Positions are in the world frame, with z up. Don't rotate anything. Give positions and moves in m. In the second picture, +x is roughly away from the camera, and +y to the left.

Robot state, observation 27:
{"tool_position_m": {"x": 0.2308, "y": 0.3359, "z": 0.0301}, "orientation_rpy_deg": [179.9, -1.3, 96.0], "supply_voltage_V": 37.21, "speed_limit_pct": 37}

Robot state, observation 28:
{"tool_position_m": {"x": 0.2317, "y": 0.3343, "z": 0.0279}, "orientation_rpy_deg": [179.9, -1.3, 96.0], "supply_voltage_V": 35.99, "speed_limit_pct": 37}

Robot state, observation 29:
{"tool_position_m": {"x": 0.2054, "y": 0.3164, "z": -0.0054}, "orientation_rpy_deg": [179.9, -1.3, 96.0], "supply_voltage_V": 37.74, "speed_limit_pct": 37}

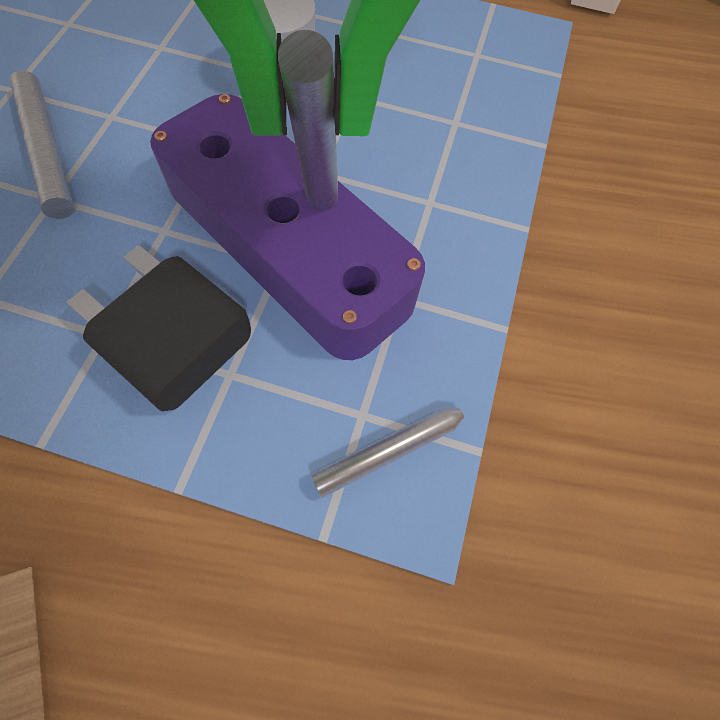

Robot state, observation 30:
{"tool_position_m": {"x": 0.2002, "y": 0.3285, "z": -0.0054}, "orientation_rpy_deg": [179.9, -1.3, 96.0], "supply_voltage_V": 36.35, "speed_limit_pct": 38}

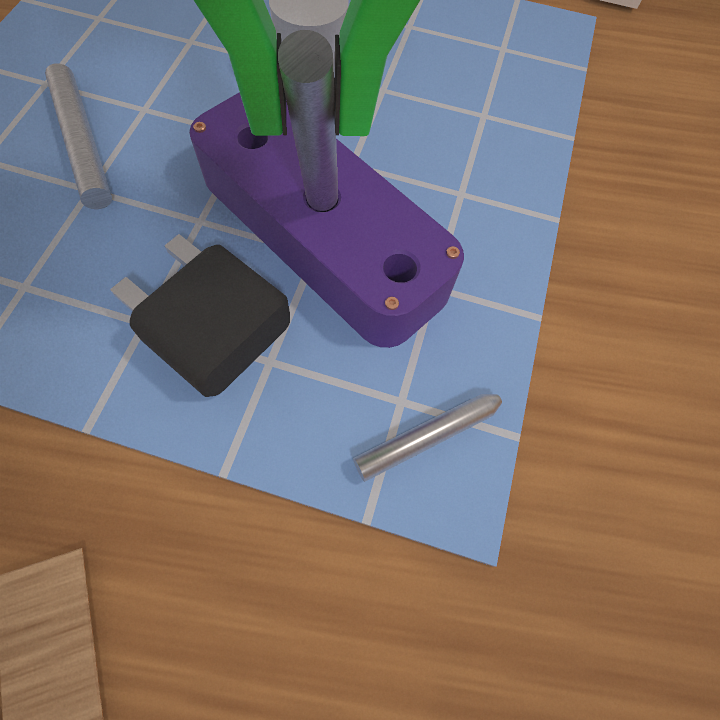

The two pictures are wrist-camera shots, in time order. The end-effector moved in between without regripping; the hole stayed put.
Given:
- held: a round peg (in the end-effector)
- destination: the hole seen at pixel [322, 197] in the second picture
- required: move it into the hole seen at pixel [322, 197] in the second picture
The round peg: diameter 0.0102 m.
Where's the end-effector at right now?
{"x": 0.2002, "y": 0.3285, "z": -0.0054}

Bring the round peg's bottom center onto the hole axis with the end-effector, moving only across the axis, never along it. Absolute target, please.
{"x": 0.2011, "y": 0.3286, "z": -0.0054}

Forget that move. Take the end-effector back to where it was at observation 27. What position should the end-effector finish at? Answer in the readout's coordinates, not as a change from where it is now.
{"x": 0.2308, "y": 0.3359, "z": 0.0301}
